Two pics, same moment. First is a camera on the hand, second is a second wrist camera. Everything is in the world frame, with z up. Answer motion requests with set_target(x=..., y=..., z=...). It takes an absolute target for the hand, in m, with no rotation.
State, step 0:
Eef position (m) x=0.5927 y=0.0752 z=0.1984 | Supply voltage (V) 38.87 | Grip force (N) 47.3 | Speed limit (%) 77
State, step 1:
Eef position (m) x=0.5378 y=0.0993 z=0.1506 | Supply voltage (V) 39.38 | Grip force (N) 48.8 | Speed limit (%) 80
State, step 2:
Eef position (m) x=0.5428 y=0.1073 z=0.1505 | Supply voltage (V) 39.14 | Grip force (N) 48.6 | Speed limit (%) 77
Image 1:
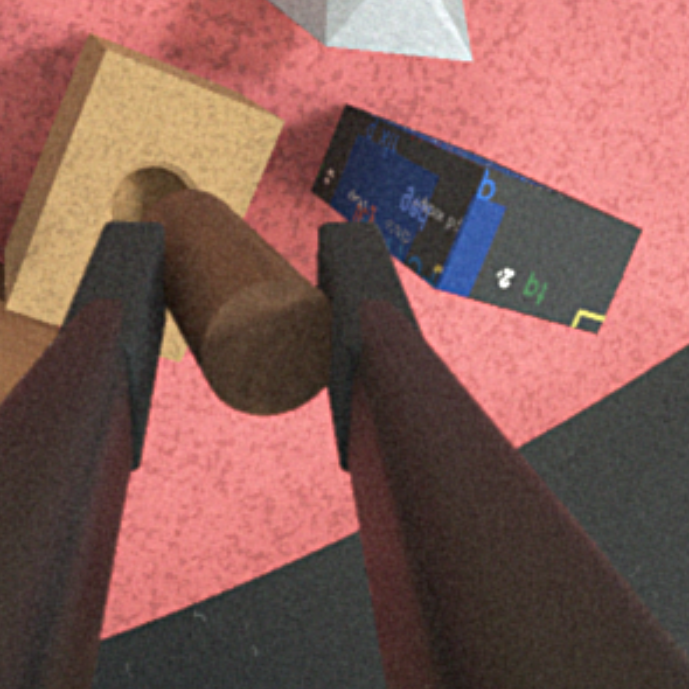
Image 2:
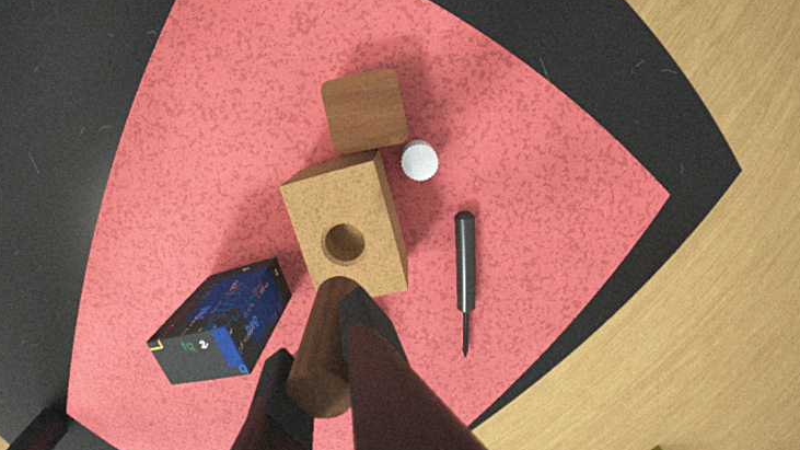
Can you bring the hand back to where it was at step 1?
set_target(x=0.5378, y=0.0993, z=0.1506)
